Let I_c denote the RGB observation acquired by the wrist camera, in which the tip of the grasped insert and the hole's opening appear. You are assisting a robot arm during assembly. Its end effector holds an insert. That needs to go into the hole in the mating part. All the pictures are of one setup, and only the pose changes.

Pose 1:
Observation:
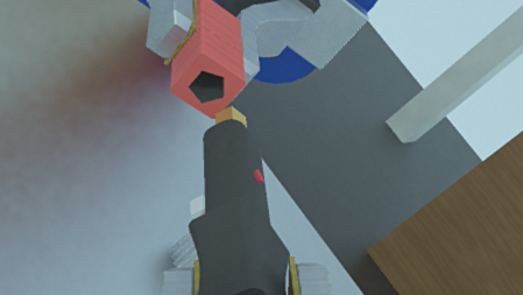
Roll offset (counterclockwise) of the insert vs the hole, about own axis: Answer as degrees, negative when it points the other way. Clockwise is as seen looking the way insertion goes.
-23
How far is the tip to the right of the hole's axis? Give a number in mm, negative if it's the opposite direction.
3.5
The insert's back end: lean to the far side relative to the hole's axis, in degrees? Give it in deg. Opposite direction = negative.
-1
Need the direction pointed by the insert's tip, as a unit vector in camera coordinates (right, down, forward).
[-0.06, -0.60, 0.80]
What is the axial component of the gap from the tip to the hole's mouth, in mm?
0.4

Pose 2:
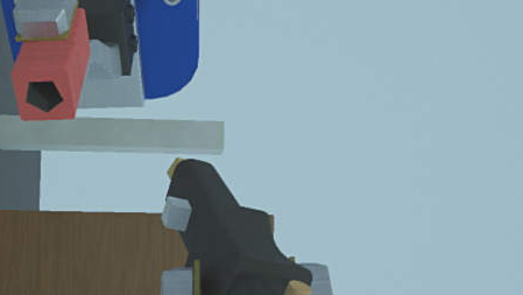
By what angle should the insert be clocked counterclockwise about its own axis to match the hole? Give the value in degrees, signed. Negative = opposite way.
22
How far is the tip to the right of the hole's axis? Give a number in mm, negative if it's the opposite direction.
25.0
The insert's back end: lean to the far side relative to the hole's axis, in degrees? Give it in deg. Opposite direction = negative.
-18
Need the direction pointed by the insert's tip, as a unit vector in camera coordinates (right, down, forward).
[-0.26, -0.37, 0.89]
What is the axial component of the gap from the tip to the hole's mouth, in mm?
1.0

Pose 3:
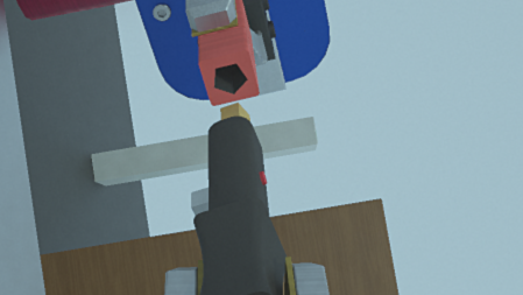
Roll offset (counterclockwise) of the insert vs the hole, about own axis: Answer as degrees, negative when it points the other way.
6
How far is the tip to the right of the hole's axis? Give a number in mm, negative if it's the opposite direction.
0.2
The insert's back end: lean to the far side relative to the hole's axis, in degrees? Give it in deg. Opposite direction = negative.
1
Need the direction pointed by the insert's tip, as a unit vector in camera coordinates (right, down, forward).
[-0.04, -0.62, 0.79]
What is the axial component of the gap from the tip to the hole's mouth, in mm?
10.0

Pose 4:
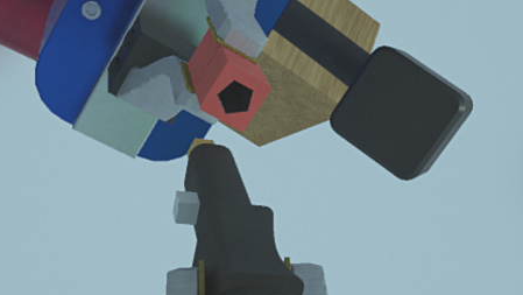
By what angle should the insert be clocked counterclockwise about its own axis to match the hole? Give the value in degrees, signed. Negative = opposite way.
-21
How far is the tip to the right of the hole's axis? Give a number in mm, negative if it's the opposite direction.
-8.4
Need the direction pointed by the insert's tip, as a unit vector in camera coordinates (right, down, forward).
[-0.17, -0.46, 0.87]
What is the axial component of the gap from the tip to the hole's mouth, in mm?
0.5

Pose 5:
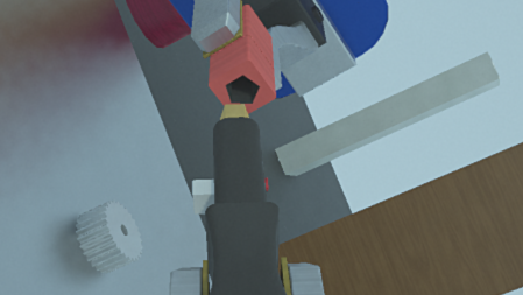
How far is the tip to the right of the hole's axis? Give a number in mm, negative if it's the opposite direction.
-1.4
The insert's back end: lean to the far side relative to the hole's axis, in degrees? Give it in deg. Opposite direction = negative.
0
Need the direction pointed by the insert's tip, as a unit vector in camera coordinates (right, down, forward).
[-0.04, -0.62, 0.79]
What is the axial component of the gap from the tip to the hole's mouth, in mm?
10.7

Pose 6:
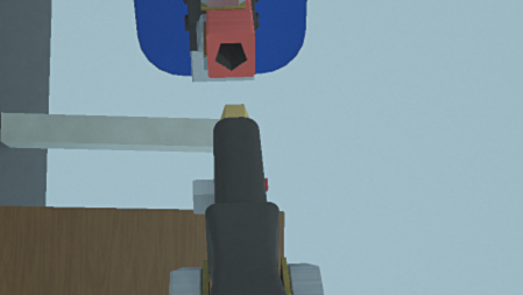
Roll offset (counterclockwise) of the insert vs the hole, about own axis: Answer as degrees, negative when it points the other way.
0
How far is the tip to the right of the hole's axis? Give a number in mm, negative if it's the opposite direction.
0.0
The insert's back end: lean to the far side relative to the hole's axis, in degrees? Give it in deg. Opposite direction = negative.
0
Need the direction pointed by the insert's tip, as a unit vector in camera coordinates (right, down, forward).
[-0.04, -0.62, 0.79]
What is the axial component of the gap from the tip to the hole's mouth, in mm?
21.6

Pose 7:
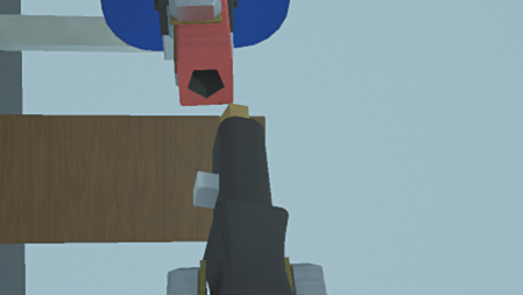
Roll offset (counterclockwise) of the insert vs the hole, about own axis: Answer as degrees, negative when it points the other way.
-13
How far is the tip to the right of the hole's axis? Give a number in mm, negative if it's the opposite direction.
4.7
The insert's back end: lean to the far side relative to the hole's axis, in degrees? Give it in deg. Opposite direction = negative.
-8
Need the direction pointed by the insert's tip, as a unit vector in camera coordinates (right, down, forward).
[-0.04, -0.62, 0.79]
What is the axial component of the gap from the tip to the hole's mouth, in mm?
1.4

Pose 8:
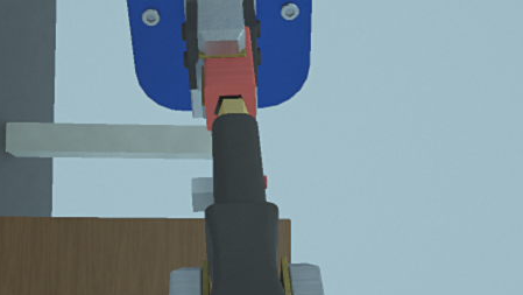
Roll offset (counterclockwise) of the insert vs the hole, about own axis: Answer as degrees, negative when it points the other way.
-1
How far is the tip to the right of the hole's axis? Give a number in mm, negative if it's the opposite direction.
0.4
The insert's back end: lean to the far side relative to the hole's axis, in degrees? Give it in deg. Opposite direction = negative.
2
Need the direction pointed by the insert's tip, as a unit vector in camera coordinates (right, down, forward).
[-0.05, -0.64, 0.77]
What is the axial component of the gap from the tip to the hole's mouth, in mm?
7.8
